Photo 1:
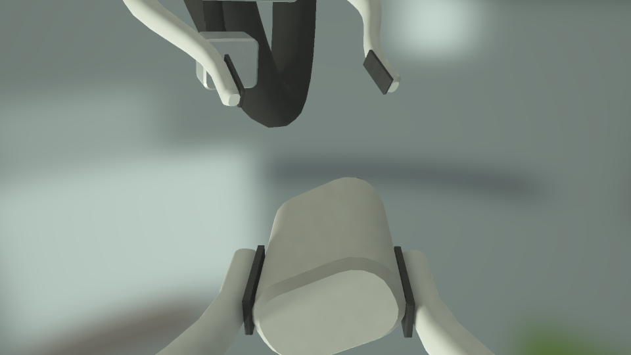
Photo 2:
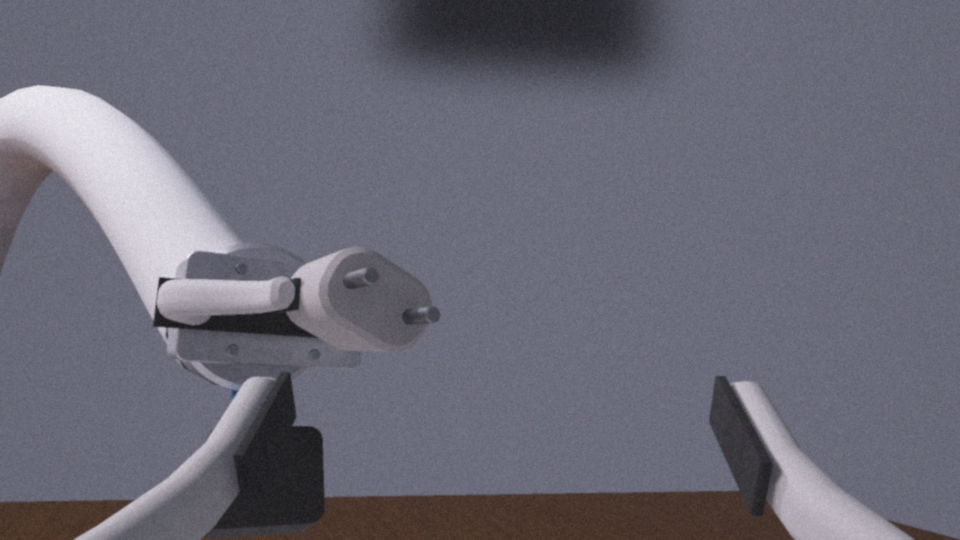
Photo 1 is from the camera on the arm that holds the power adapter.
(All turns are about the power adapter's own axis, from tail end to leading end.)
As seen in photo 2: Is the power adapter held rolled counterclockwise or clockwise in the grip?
Clockwise
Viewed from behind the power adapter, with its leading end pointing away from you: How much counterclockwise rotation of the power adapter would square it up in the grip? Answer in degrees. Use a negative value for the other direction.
-25.2
